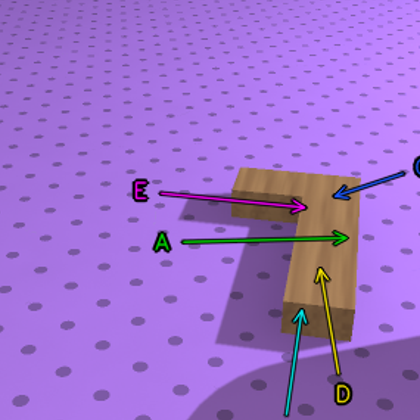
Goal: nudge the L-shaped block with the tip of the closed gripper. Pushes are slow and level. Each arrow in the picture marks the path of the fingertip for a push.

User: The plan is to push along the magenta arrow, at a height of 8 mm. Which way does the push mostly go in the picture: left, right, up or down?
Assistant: right

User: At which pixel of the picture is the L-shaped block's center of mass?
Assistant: (311, 232)

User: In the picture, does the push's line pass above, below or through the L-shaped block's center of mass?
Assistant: Above it

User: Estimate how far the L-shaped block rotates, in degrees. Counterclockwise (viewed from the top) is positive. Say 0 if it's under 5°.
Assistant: -26
